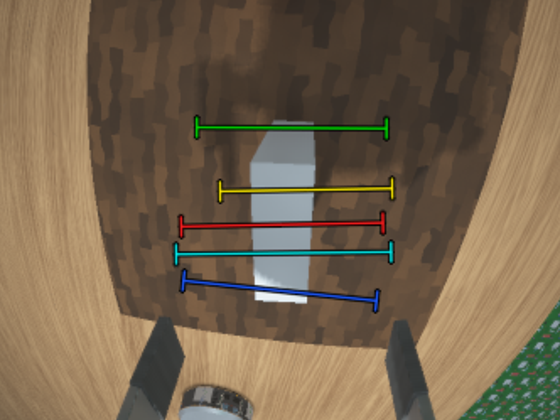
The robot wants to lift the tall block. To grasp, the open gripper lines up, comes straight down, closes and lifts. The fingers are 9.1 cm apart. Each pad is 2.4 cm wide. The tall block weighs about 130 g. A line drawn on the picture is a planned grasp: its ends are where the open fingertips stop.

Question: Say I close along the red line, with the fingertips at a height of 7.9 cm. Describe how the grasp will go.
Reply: It's held firmly, and lifts cleanly.
